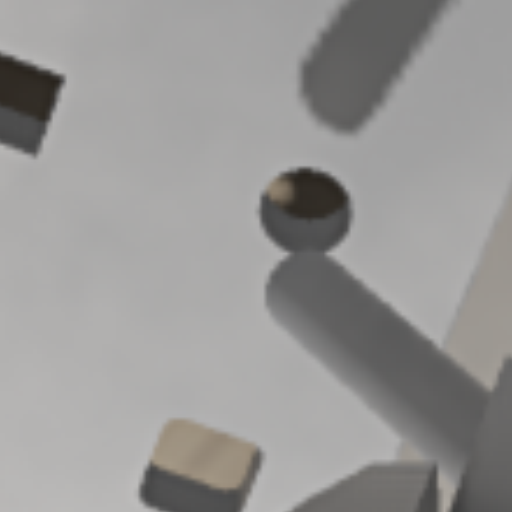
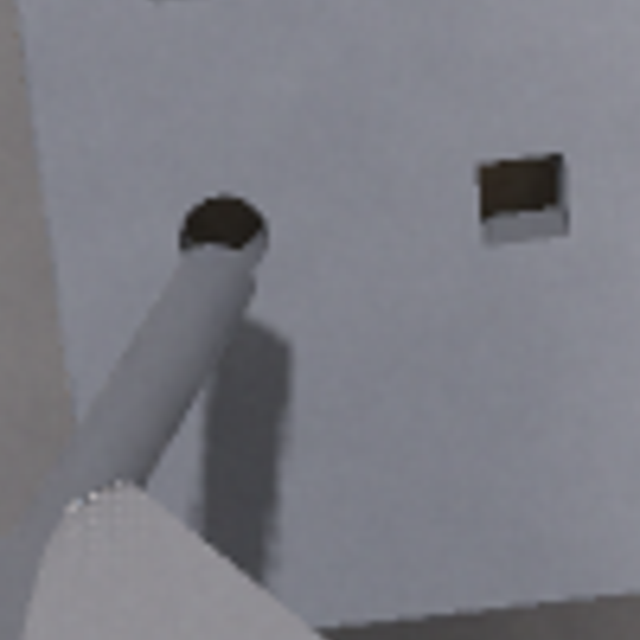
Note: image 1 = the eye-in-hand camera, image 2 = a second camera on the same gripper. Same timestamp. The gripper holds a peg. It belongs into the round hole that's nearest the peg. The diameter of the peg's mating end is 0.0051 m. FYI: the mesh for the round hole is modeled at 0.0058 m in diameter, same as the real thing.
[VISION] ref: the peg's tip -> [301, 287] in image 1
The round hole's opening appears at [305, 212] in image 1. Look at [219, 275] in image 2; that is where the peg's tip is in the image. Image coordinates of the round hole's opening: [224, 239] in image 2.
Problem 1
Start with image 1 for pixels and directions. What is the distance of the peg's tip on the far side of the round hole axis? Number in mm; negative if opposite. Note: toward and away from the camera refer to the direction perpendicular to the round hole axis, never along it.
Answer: 0.9
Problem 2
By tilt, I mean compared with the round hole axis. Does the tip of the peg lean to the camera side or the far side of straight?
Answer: It leans to the far side, by 5.0°.
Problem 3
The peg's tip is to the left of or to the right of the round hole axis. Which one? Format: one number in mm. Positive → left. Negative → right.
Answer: -0.2
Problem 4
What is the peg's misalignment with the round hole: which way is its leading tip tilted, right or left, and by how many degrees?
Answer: Left, 21.2 degrees
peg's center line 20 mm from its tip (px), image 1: [426, 398]
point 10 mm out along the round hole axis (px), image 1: [300, 270]
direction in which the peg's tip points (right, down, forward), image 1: [-0.42, -0.37, 0.83]
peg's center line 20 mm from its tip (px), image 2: [117, 445]
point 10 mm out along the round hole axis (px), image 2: [227, 285]
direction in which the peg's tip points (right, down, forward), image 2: [0.37, -0.59, 0.72]
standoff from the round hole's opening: 10.5 mm
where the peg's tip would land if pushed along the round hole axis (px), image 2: [216, 227]
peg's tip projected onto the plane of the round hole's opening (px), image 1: [307, 226]
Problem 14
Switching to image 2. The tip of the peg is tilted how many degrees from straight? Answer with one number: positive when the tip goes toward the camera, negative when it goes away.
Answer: +11.7°
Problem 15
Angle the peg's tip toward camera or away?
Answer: away
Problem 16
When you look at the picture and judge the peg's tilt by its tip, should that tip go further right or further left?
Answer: The tip should go further left.
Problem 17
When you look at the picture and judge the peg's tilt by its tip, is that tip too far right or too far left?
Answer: The tip is too far right.
